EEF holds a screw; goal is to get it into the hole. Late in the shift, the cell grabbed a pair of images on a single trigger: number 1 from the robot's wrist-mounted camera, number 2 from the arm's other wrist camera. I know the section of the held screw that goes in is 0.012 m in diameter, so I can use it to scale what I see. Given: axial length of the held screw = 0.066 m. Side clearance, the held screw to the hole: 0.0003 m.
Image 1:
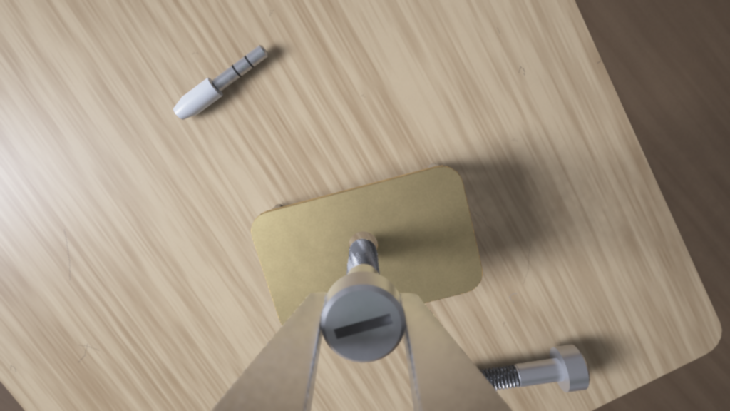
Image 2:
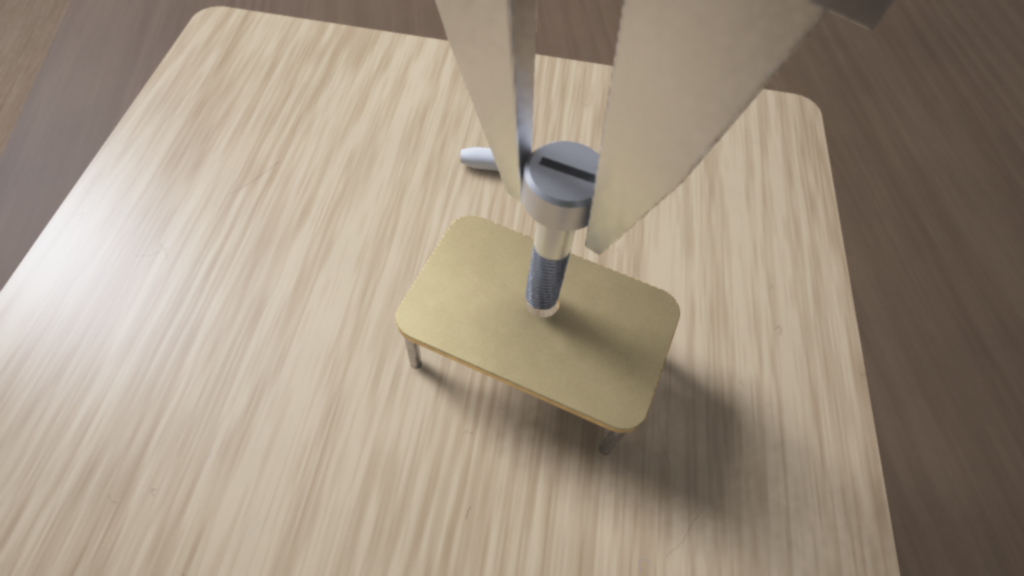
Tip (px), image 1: (363, 251)
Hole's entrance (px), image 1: (363, 245)
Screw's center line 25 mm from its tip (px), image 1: (363, 272)
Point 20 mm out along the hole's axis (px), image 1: (363, 260)
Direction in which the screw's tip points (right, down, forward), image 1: [0.00, -0.19, 0.98]
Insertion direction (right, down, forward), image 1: [0.00, -0.19, 0.98]
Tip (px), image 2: (541, 296)
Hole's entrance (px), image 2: (542, 302)
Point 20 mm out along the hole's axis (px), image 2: (548, 273)
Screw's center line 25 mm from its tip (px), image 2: (549, 257)
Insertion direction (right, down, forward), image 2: [-0.06, 0.51, 0.86]
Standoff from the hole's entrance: 5.3 mm
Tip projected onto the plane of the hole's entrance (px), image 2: (540, 303)
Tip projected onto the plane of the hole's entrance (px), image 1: (363, 248)

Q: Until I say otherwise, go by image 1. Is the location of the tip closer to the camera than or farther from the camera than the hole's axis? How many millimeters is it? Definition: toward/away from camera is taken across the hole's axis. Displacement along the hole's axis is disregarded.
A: 1.1 mm farther

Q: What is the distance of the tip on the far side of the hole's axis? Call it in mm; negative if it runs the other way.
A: 1.1
